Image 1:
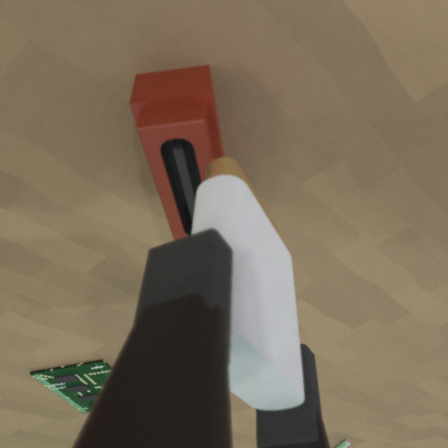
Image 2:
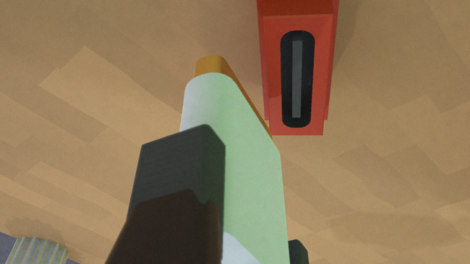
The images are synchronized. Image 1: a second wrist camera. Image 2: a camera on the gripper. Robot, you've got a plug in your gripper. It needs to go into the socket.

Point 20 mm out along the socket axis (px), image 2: (297, 142)
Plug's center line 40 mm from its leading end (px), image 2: (236, 248)
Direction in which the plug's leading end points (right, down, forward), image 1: [0.00, -0.74, 0.67]
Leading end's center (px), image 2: (236, 104)
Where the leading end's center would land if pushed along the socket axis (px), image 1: (245, 187)
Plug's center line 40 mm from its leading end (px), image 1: (248, 352)
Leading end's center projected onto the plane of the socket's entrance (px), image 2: (239, 83)
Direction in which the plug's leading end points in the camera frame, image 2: [0.00, -0.74, 0.67]
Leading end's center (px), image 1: (247, 206)
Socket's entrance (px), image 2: (296, 84)
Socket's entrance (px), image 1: (188, 193)
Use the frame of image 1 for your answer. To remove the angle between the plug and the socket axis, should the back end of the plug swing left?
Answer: No
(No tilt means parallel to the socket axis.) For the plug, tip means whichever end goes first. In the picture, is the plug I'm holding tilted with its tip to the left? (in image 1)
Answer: No
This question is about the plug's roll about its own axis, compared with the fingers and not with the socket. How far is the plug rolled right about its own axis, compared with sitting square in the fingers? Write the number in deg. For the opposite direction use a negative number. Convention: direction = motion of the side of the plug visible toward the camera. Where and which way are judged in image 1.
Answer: 0
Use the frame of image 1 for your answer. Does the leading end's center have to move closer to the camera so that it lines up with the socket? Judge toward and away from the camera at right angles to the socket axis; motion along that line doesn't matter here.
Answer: No
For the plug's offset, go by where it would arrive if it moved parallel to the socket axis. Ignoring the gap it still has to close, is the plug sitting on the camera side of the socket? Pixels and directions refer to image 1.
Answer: Yes
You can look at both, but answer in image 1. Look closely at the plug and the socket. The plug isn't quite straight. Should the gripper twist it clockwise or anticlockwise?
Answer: clockwise
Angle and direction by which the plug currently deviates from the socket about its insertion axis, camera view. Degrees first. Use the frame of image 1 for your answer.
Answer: 20° counterclockwise
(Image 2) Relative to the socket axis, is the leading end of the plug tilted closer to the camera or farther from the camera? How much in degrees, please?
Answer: Farther, 1°
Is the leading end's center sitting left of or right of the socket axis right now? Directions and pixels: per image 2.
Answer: Left
